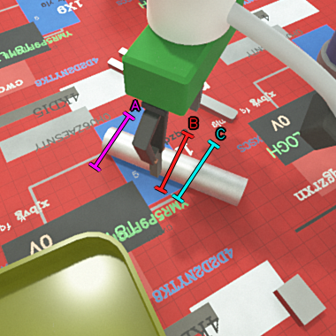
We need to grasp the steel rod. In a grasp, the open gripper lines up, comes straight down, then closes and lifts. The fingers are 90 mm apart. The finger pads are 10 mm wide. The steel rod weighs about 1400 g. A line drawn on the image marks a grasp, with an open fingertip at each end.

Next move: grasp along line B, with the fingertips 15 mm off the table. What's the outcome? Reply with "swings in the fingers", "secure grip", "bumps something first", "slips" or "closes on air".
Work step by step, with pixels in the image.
Open fingertips: [160, 189] and [187, 134]
Way in: clear.
The fingers overlap it by 21 mm from their tips.
Width at the pads: 34 mm
Once gripped, the pads press on it head-on.
Weight: about 1400 g
Center of mass: [172, 165], 0 mm horizontally from the middle of where it's gripped
The pads can hold that.
Answer: secure grip
